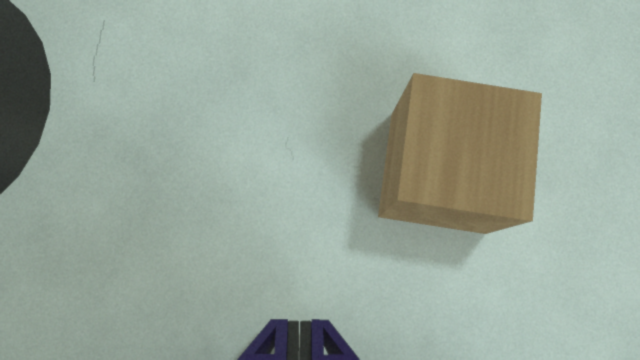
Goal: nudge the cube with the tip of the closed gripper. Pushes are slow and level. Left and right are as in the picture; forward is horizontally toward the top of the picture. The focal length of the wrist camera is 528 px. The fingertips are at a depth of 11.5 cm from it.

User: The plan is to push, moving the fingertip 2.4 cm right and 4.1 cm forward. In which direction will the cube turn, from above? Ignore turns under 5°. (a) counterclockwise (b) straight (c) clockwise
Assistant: c
